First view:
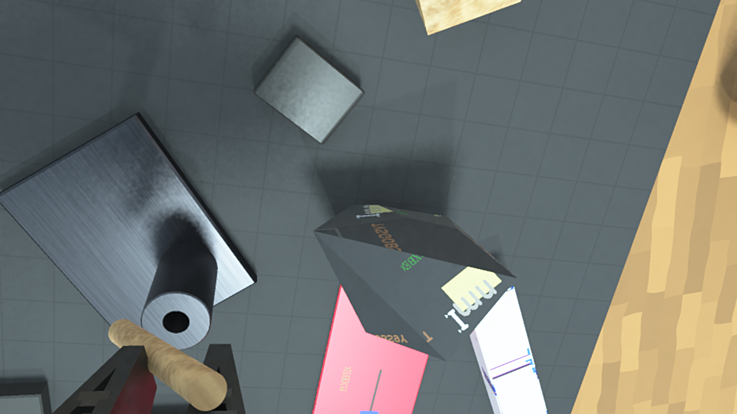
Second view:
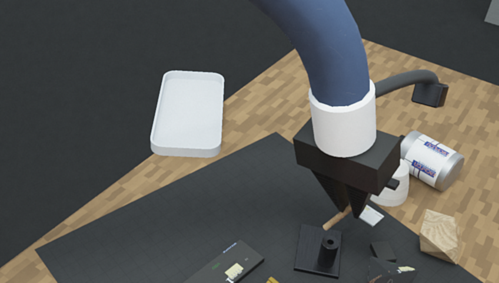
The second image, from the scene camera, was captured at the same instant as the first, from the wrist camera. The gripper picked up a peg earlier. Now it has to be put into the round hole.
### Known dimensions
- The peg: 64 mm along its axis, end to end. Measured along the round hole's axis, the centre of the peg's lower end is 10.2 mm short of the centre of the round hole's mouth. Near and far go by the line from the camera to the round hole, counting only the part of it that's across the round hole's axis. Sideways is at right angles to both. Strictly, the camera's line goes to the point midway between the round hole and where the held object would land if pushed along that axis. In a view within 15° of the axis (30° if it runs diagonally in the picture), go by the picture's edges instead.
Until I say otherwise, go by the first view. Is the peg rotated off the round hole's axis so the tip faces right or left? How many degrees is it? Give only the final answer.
17° left
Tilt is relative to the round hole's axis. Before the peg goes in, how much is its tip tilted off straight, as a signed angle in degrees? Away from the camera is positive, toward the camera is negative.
+28°
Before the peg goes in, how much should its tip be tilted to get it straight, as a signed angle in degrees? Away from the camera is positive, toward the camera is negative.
-28°
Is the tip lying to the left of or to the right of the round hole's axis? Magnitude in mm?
13 mm left
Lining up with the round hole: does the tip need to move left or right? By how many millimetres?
13 mm right
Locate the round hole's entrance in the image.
(176, 322)
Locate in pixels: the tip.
(121, 331)
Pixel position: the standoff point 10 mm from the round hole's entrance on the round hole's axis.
(171, 342)
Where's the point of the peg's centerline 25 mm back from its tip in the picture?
(147, 349)
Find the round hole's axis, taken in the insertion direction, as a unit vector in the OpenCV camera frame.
[-0.17, -0.36, 0.92]
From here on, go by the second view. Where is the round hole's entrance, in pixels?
(330, 242)
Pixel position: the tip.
(325, 227)
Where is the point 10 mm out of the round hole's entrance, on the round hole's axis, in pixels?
(332, 235)
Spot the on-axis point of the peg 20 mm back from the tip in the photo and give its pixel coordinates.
(337, 218)
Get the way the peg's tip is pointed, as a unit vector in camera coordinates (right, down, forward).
[-0.60, 0.61, 0.52]
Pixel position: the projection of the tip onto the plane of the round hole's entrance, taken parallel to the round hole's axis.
(323, 233)
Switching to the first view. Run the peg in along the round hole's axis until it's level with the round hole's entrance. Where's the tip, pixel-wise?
(129, 311)
